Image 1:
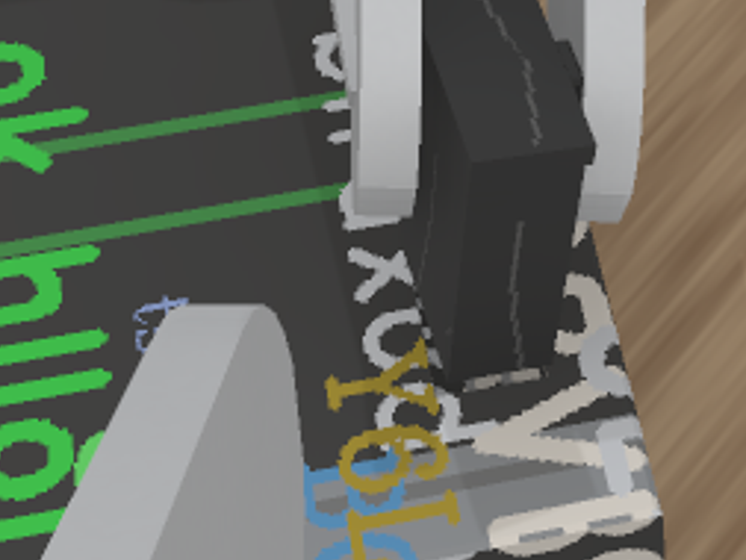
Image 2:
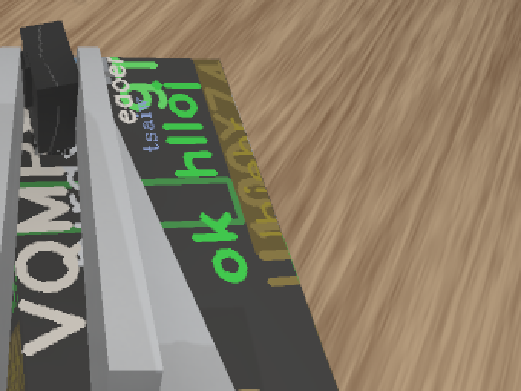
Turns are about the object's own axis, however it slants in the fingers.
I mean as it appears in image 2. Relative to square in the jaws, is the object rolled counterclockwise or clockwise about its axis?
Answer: Counterclockwise
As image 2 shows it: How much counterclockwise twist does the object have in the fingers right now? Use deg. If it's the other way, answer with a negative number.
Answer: +13.2
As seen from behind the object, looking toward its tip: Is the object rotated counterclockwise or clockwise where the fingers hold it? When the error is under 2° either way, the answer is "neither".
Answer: Counterclockwise
